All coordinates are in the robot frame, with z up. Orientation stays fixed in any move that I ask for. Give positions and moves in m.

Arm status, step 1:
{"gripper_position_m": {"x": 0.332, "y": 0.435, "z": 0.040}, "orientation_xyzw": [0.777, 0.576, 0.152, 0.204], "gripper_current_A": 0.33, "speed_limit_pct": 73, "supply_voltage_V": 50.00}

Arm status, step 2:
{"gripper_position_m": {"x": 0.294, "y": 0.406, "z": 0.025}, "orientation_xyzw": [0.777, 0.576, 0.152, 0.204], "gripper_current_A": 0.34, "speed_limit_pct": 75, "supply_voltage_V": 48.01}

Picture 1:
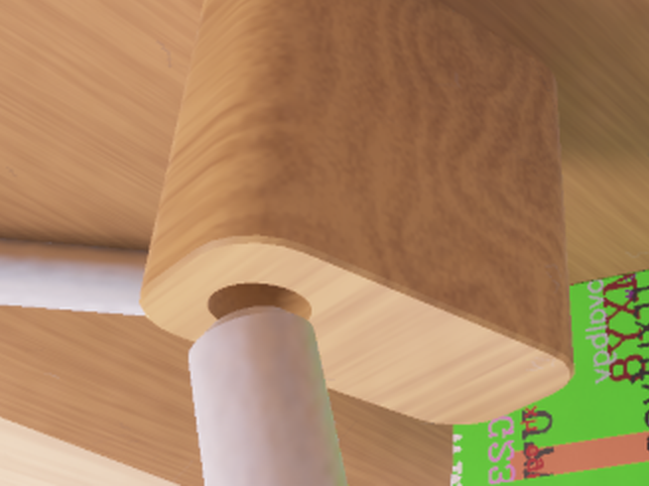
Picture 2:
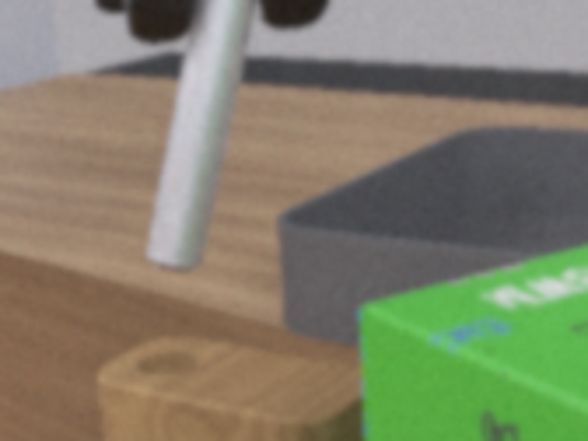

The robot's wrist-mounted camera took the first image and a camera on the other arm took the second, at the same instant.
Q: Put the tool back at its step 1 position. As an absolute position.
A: {"x": 0.332, "y": 0.435, "z": 0.040}
